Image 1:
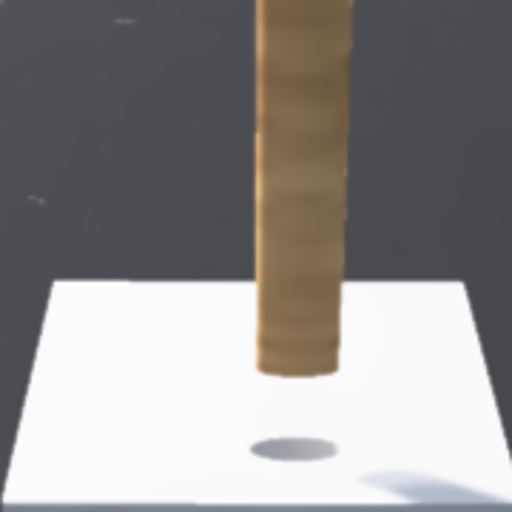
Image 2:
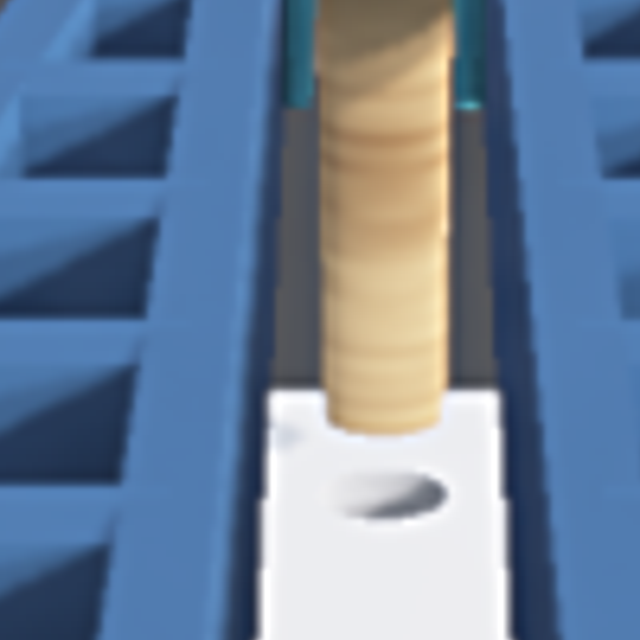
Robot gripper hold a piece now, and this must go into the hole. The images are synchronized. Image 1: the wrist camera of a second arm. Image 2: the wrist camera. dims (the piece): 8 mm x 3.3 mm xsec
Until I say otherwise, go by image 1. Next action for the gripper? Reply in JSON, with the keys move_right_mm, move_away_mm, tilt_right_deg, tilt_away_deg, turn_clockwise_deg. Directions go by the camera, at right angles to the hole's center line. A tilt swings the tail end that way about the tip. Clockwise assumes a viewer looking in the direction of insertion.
{"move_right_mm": 0.0, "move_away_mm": -0.2, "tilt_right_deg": 0, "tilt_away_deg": 0, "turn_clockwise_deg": 0}
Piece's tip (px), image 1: (297, 369)
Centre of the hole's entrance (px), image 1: (295, 449)
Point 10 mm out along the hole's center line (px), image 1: (297, 359)
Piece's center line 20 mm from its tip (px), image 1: (301, 174)
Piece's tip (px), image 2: (383, 418)
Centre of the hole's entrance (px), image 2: (383, 494)
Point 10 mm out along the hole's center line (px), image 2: (383, 403)
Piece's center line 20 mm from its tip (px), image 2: (383, 221)
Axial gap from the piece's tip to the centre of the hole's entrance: 9 mm
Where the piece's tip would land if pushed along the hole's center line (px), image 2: (383, 497)
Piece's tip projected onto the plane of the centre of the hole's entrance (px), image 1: (295, 447)
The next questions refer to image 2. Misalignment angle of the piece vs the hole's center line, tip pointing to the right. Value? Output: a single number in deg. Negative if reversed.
0.0
